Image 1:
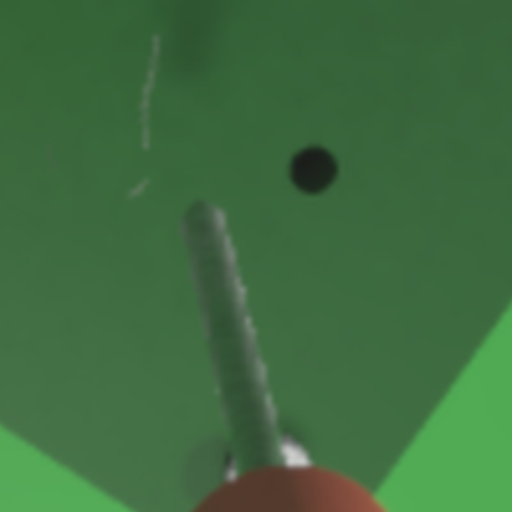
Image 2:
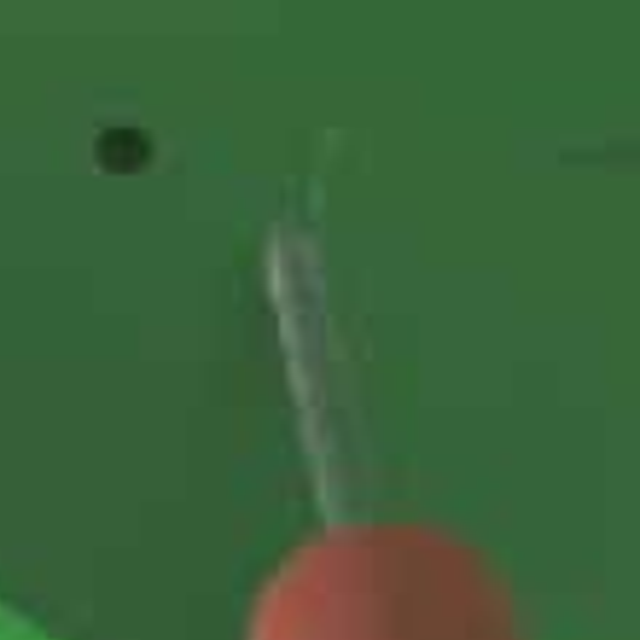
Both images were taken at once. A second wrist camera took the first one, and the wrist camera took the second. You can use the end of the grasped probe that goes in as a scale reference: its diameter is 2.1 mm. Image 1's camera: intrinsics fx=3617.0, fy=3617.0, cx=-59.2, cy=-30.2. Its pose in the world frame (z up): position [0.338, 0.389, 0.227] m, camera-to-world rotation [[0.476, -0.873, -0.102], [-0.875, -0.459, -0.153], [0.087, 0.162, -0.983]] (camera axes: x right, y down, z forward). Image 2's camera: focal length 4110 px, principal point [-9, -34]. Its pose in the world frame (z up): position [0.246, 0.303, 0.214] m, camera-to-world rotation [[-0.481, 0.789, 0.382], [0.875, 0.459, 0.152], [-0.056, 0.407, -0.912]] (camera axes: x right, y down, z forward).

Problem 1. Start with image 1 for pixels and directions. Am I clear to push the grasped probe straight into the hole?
Not yet. Tilt the grasped probe's rear end 4° to the right and 7° toward the top of the picture, pivoting on its tip. Shift the grasped probe 0.69 cm to the right. Then slide it straight in.
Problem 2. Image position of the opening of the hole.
[313, 170]
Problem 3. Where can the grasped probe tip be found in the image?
[197, 200]
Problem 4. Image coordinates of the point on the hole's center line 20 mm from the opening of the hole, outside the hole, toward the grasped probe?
[396, 266]
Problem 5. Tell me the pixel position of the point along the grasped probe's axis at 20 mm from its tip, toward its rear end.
[236, 361]
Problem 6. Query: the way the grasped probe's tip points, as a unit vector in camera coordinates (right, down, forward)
[-0.02, -0.29, 0.96]
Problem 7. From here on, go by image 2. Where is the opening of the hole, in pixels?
[124, 150]
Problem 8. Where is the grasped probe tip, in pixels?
[282, 223]
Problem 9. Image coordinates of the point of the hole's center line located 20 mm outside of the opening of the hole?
[111, 374]
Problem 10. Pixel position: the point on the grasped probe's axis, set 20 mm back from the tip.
[326, 406]
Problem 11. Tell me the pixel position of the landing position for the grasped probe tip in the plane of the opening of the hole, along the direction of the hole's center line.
[281, 155]
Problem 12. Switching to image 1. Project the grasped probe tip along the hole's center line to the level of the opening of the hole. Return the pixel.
[177, 172]
